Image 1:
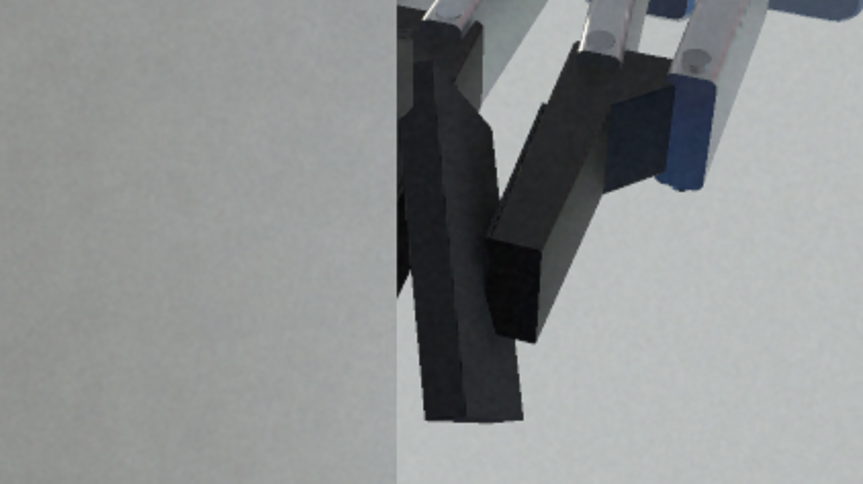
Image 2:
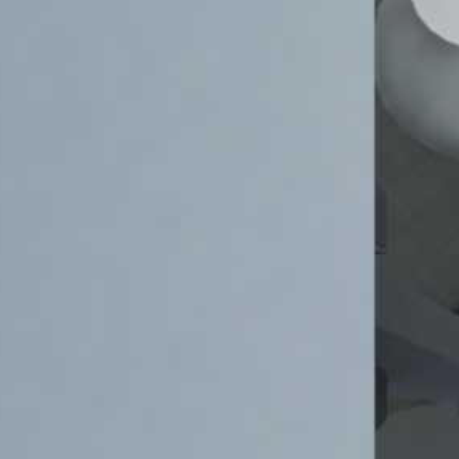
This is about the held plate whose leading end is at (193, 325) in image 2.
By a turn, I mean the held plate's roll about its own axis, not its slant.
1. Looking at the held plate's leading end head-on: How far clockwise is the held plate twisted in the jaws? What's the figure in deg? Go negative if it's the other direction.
-20

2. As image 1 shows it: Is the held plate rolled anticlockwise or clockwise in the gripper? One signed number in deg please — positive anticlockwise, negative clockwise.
20
